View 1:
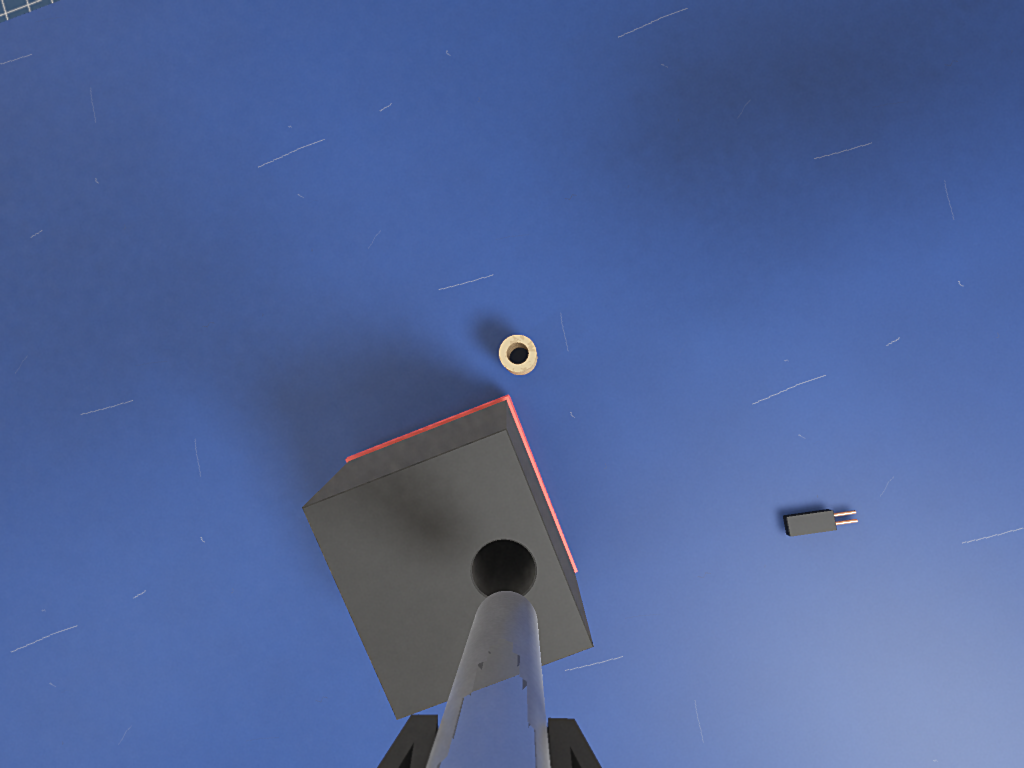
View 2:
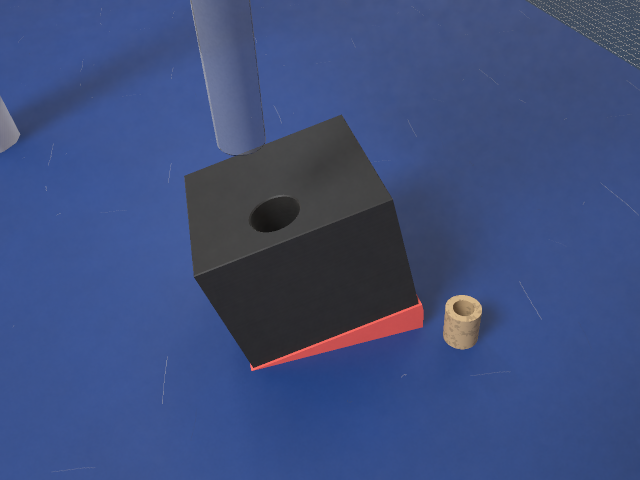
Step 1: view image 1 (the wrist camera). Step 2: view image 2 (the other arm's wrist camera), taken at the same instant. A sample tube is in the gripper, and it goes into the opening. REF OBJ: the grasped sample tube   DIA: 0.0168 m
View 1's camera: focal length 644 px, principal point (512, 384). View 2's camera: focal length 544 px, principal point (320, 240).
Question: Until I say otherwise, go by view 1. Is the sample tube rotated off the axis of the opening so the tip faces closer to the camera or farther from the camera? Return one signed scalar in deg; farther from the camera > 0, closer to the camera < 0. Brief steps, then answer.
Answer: If it were straight, the sample tube would be seen about 27° from end-on
It's seen about 13° from end-on
Its back end leans 27 - 13 = 14° closer to the camera, so its tip points farther from the camera
Answer: +14
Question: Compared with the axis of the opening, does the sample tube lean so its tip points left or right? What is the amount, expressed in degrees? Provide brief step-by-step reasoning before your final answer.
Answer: Tip at (506, 622)
50 mm back along its center line: (498, 686)
If it were straight, that would be at (506, 750)
The difference has a component of 7.4 px left
At about 5.25 px/mm, that's 7.4 / 5.25 = 1.4 mm
Its back end leans asin(1.4 / 50) = 2° that way, so its tip points right
Answer: 2° right
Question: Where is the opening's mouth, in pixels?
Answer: (503, 570)
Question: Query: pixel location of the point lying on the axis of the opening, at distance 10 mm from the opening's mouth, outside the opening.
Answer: (503, 584)
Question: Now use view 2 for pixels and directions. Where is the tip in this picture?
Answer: (241, 143)
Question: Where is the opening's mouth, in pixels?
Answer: (274, 213)
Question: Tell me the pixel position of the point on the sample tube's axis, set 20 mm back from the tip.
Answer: (233, 90)
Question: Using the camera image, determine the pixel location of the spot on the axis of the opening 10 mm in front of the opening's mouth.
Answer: (265, 193)
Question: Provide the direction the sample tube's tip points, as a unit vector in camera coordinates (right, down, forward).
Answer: [0.03, 0.72, 0.69]
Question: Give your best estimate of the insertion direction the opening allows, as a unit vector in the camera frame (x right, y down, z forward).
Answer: [0.27, 0.70, 0.66]
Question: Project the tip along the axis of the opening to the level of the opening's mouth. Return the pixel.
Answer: (274, 214)
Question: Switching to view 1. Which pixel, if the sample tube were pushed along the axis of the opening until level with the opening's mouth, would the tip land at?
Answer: (506, 571)
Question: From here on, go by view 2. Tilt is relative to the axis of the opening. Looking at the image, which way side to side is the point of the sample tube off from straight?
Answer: Left
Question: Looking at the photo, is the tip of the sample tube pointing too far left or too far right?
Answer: It's pointing too far left.
